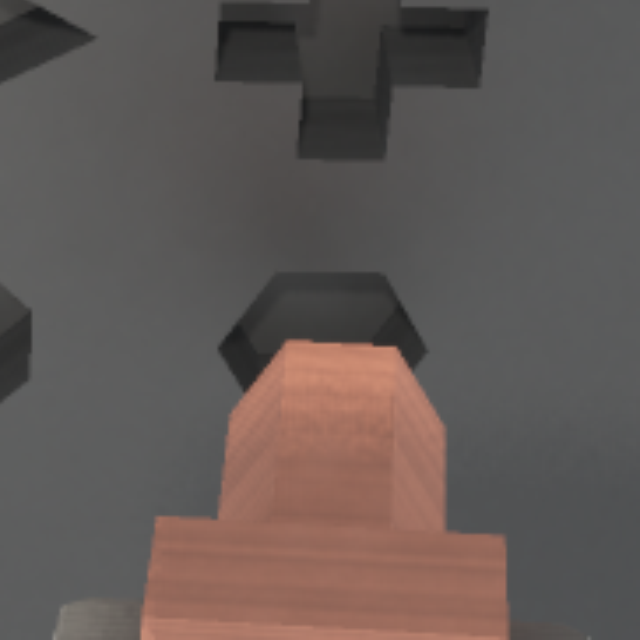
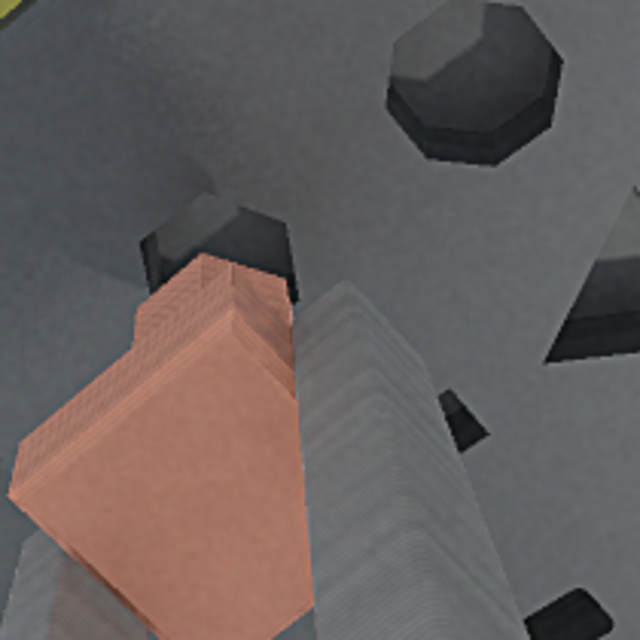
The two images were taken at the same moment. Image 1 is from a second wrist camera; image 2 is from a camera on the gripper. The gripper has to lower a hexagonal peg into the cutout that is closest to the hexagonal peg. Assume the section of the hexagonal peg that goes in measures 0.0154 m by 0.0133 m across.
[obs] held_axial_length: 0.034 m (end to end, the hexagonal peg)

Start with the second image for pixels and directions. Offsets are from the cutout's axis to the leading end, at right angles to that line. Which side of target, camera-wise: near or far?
Far.
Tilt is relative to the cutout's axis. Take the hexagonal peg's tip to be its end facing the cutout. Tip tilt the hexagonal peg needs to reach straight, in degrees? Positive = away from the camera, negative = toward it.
-5.3°
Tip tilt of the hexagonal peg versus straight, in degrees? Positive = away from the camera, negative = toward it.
+5.3°
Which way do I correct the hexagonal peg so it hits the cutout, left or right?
left
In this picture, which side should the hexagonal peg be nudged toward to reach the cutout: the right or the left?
It should be nudged toward the left.
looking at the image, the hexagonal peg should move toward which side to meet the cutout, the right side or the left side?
the left side
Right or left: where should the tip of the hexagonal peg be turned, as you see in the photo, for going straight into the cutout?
right
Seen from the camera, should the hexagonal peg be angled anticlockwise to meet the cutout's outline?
No
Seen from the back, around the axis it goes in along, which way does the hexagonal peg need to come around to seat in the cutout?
Clockwise
